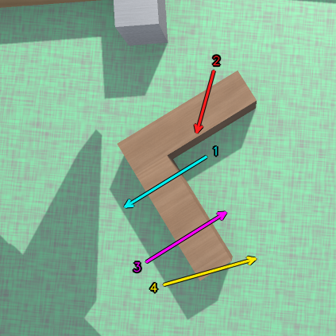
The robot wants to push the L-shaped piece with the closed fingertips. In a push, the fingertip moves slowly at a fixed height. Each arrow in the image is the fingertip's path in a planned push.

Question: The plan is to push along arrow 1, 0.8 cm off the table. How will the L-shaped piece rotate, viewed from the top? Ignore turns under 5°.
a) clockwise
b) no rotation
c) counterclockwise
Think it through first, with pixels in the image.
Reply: The push goes from (206, 156) to (125, 206).
In the image, it goes mostly left.
The center of mass is at (187, 167).
The push's line passes through the center of mass.
Pushing left, through the center of mass, slides it with almost no turn.
Answer: b
